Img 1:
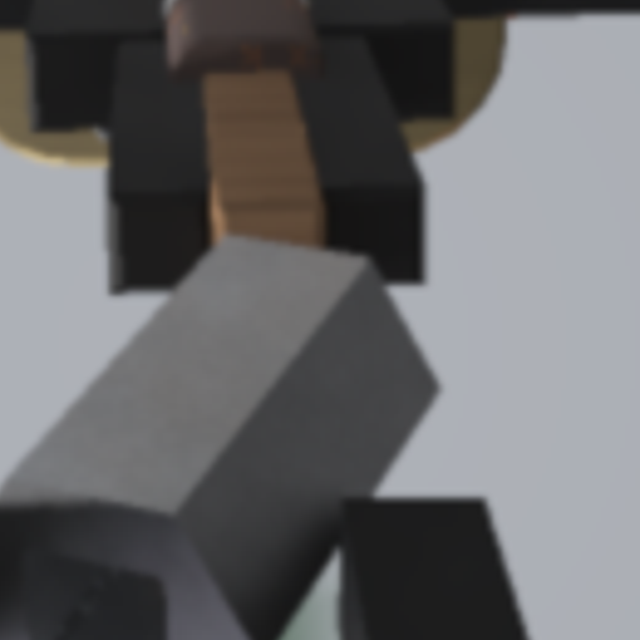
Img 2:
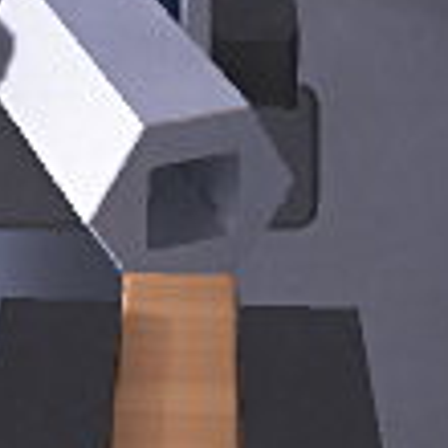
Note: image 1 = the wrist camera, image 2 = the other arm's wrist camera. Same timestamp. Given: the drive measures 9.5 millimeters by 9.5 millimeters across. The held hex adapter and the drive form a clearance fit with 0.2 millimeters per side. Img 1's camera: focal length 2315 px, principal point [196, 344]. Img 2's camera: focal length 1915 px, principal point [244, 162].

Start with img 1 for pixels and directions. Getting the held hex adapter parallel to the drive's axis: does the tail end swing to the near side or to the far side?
near side
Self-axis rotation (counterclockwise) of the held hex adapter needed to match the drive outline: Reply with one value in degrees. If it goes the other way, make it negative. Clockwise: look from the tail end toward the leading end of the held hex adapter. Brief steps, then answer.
Across its leading end, its midline runs from [170, 336] to [434, 385]
Matched to the drive, that would run from [170, 340] to [434, 381]
So it's rolled about 2° clockwise
Answer: 2
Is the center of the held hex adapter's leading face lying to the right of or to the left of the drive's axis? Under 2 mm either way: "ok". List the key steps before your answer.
Leading end at [299, 360], drive at [270, 255]
Gap along the axis ≈ 27.0 mm
Pushed straight on, it lands at [281, 258]
Its miss has a component of 11.2 px right
Scale that way ≈ 11.57 px/mm
Offset = 11.2 / 11.57 = 1.0 mm
Answer: ok
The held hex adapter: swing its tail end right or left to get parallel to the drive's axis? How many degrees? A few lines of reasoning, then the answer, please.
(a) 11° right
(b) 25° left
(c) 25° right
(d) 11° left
Leading end at [299, 360]
30 mm back along its center line: [134, 576]
If it were straight, that would be at [326, 516]
The difference has a component of 201.0 px left
At about 15.58 px/mm, that's 201.0 / 15.58 = 12.9 mm
Its tail end leans asin(12.9 / 30) = 25° that way, so its leading end points right
Answer: c
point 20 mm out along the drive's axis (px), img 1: [281, 328]
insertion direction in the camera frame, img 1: [-0.01, -0.32, 0.95]
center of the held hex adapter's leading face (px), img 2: [193, 201]
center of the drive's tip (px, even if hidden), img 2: [179, 321]
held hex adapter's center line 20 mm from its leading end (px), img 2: [119, 106]
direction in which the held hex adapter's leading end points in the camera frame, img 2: [0.42, 0.49, -0.76]
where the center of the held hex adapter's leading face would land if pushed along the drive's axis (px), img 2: [191, 319]
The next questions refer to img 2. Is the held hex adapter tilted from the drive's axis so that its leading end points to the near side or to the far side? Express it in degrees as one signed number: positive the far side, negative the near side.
11
